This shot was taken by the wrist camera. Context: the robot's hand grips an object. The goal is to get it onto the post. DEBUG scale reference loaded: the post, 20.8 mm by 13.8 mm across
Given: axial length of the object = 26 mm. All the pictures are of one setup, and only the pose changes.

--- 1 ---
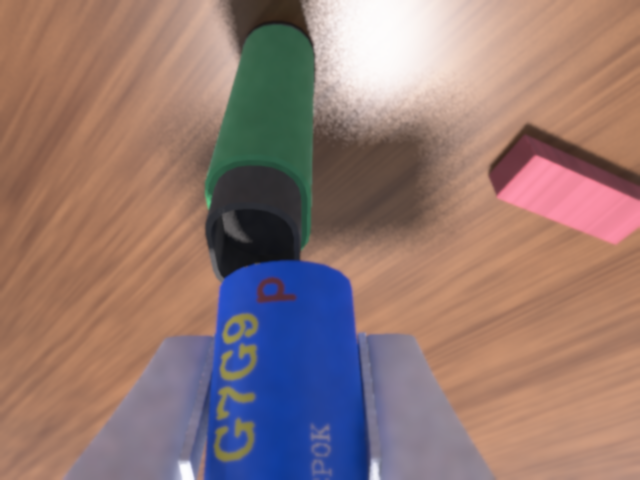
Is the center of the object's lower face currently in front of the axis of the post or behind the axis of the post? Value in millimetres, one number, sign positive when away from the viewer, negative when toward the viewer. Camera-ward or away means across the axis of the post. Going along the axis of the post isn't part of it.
1.2
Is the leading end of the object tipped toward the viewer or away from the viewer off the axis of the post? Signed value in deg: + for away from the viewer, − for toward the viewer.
-11
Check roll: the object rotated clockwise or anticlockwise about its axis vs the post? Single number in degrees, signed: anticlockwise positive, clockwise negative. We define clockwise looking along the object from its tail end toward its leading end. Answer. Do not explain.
3
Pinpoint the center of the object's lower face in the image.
[289, 302]

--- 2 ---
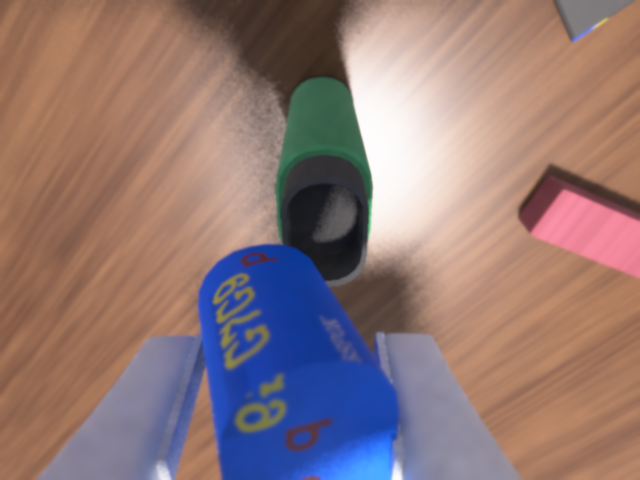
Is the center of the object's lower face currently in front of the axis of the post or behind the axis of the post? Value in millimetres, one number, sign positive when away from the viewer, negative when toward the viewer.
8.5
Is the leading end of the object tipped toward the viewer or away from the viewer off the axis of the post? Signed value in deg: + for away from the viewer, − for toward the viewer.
8
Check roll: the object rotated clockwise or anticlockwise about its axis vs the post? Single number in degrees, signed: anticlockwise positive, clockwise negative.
0
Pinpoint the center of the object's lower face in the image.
[263, 319]

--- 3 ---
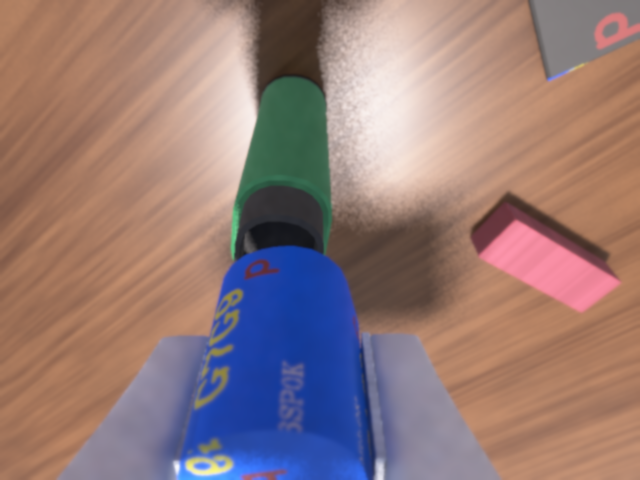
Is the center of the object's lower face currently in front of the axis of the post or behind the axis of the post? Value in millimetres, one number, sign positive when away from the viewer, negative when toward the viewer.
1.0
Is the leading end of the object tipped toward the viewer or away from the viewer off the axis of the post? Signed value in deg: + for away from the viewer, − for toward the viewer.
0
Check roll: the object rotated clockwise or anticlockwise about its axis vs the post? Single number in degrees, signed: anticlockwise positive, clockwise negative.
22
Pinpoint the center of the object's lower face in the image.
[292, 311]

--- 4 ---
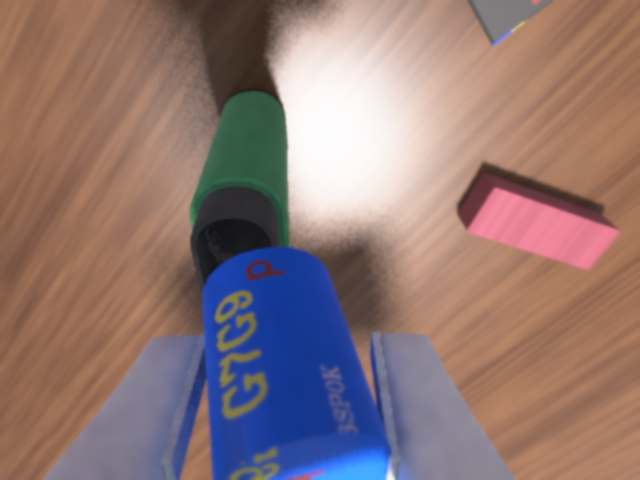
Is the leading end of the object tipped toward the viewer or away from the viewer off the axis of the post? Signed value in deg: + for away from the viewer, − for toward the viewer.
-5
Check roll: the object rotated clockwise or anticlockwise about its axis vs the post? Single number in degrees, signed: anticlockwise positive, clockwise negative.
-2
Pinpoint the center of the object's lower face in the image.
[269, 310]

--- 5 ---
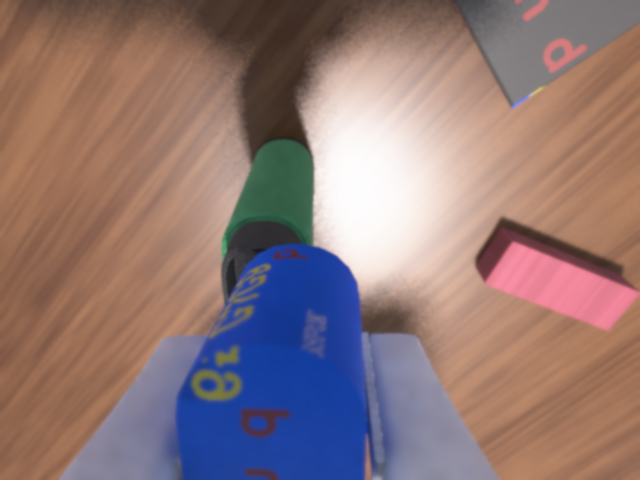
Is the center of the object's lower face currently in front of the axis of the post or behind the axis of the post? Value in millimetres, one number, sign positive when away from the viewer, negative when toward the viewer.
-4.2
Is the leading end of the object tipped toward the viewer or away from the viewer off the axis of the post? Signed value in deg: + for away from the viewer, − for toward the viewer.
7
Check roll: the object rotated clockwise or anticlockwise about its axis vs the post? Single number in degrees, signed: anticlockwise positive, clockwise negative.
0
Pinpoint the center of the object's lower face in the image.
[298, 321]
